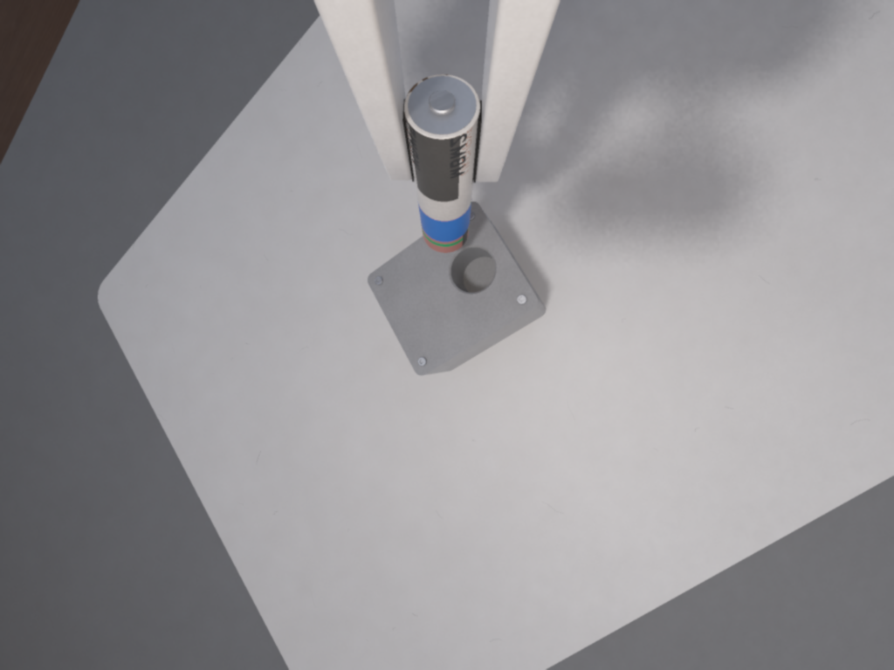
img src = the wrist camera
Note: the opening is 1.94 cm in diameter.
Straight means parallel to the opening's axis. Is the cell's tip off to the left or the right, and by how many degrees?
The left, 18°

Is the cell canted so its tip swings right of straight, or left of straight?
Left

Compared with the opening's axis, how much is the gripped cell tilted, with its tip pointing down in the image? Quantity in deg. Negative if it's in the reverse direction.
+11

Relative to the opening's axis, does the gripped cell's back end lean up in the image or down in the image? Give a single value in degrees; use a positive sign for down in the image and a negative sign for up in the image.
-11

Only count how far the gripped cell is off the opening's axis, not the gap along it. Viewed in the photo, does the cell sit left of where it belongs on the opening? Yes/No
Yes

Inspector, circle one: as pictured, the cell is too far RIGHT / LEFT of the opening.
Left

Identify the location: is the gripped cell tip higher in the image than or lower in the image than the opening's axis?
Higher

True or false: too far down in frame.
False
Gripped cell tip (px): (445, 231)
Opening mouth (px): (472, 269)
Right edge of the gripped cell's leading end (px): (468, 233)
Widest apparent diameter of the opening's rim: 47 px
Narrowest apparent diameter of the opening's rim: 43 px
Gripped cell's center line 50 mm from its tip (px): (443, 147)
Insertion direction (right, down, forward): [0.32, 0.03, 0.95]
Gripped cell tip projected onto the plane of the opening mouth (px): (455, 240)
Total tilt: 21 deg
